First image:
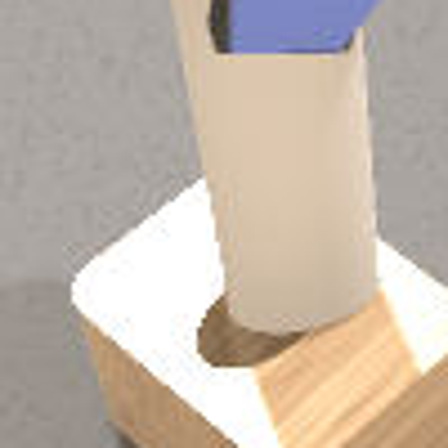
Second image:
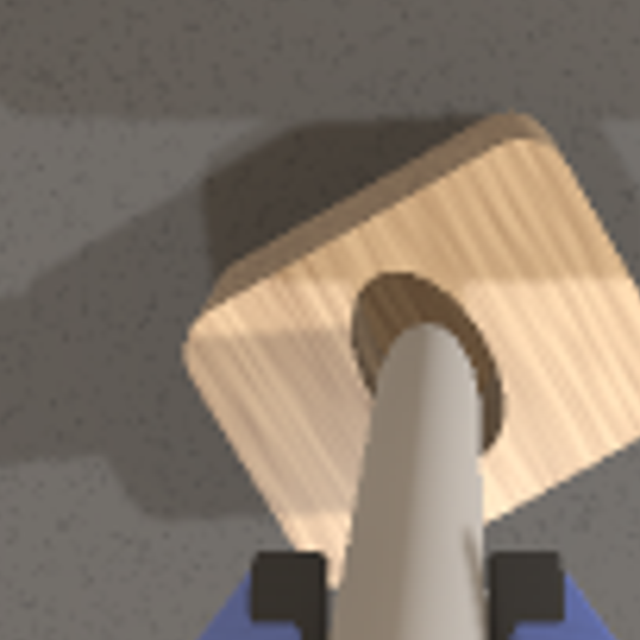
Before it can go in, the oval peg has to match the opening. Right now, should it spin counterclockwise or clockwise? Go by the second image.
counterclockwise

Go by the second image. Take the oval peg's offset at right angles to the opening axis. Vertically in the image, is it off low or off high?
Low
